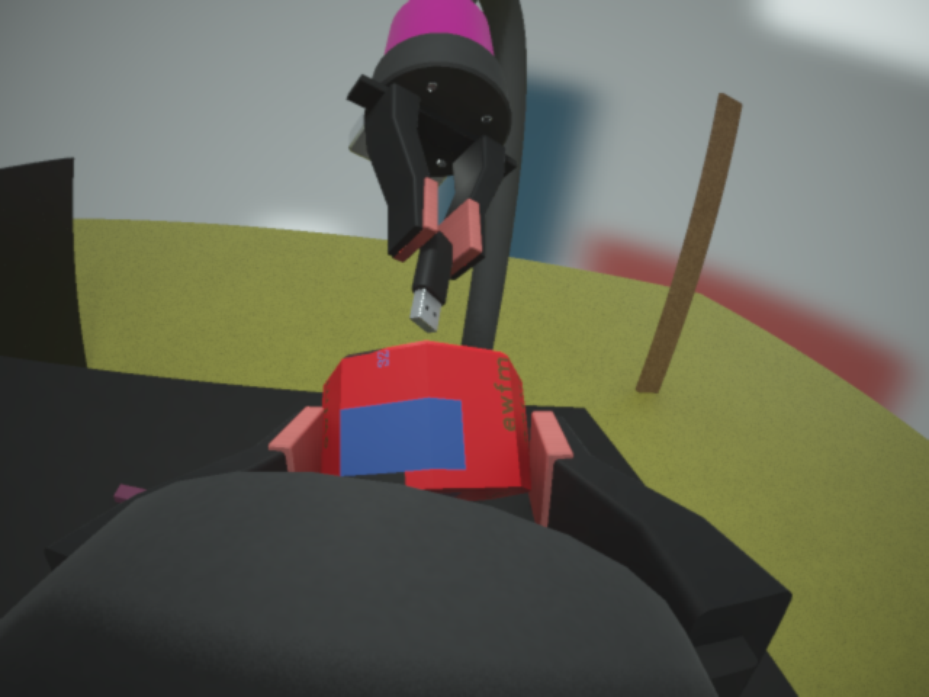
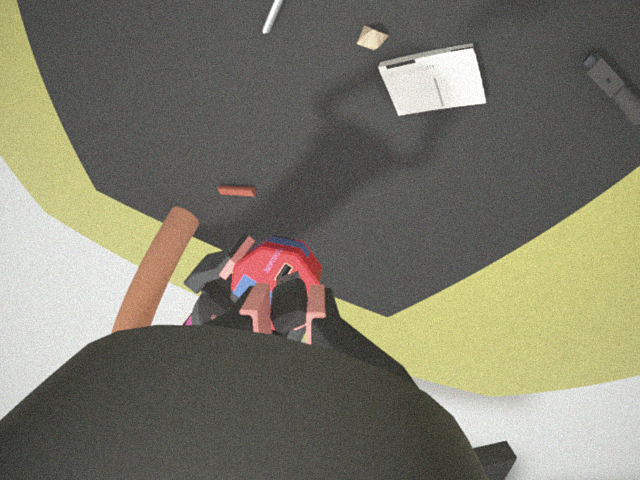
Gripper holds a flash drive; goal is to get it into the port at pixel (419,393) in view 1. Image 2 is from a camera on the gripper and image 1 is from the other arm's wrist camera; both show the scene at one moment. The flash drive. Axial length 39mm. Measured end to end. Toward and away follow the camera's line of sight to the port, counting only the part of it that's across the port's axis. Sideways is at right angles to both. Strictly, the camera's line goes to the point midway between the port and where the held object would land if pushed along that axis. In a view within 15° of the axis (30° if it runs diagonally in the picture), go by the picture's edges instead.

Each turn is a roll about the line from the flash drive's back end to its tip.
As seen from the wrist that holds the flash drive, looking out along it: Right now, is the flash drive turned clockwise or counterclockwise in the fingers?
counterclockwise
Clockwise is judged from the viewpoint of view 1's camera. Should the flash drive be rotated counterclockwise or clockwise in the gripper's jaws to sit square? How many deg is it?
counterclockwise, 23°
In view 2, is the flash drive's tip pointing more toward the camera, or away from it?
away
